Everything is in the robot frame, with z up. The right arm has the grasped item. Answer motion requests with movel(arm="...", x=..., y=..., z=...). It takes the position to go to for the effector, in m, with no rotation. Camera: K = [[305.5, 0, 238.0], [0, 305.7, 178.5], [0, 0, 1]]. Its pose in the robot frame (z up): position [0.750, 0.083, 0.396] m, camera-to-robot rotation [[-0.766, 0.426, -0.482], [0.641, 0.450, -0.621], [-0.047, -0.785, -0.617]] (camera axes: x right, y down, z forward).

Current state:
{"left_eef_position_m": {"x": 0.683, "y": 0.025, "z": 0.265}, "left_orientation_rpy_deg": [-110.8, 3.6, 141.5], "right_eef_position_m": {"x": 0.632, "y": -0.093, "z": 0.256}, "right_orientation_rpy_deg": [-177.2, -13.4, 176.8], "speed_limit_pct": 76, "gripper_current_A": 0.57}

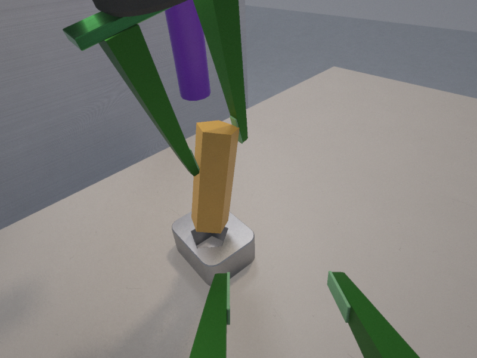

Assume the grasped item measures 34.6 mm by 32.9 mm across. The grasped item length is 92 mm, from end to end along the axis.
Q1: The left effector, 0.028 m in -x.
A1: movel(arm="left", x=0.655, y=0.025, z=0.265)
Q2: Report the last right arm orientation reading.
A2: [-177.2, -13.4, 176.8]
